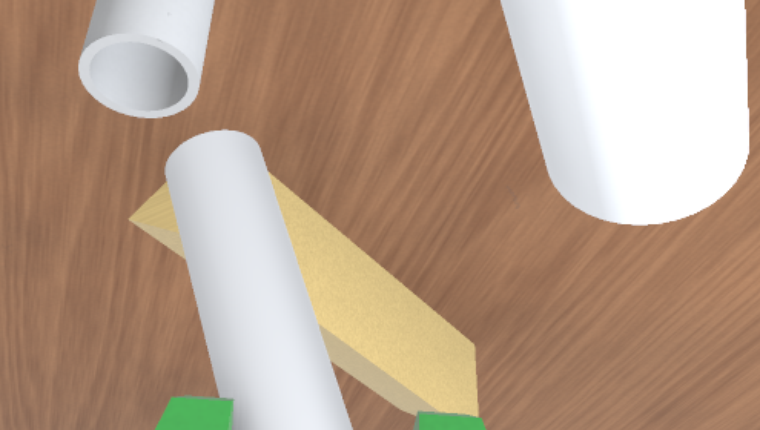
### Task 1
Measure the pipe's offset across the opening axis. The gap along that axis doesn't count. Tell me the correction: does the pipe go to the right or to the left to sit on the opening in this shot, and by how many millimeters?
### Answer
To the left, 10 millimeters
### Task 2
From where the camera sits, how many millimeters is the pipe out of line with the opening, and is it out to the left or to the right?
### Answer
10 mm, to the right
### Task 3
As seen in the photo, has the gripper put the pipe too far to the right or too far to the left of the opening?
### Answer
It has put it too far to the right.
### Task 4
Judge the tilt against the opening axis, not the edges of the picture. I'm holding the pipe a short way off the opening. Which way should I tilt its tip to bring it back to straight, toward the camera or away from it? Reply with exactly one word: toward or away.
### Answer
toward
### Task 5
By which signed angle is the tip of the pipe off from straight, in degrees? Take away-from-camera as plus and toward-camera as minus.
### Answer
+4.6°
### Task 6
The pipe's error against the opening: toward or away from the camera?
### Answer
Toward
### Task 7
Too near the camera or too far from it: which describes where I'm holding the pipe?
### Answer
Too near the camera.
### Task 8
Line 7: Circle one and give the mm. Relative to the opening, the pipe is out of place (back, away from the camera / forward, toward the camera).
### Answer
Forward, toward the camera, 4 mm
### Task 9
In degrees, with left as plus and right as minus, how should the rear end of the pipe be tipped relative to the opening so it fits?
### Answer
+18.7°
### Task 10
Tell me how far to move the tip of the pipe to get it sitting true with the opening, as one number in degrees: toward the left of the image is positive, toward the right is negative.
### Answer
-18.7°
